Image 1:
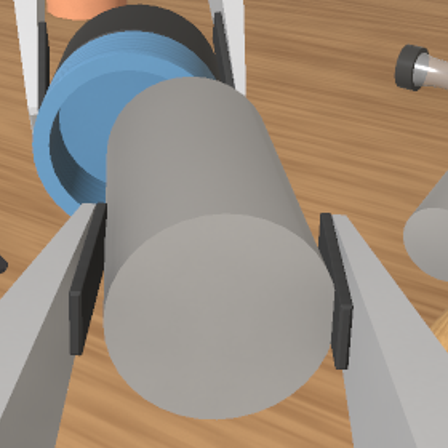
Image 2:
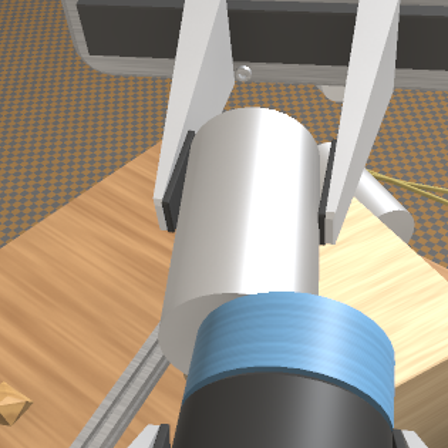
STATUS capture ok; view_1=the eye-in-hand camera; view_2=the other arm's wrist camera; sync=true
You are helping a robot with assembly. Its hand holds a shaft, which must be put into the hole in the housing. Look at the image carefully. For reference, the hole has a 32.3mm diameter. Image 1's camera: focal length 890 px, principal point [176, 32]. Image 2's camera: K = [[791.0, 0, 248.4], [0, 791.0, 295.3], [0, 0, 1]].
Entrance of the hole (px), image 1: [130, 147]
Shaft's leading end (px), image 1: [188, 153]
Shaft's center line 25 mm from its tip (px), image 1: [200, 213]
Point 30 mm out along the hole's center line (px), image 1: [120, 219]
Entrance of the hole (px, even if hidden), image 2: [293, 356]
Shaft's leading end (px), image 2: [237, 344]
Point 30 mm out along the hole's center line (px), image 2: [307, 245]
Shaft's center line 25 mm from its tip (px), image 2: [246, 253]
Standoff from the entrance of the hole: 2 mm
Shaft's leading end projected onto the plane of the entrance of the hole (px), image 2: [236, 352]
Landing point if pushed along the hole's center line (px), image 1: [188, 149]
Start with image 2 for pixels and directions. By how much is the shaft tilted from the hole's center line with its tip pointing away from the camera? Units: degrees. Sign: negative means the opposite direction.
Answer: -1
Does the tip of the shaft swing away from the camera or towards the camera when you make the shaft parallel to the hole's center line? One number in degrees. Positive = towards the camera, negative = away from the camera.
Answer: -1
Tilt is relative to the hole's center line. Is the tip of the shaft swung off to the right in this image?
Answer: Yes.
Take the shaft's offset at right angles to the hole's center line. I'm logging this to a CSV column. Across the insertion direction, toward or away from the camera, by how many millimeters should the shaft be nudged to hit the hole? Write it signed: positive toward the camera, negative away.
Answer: 2
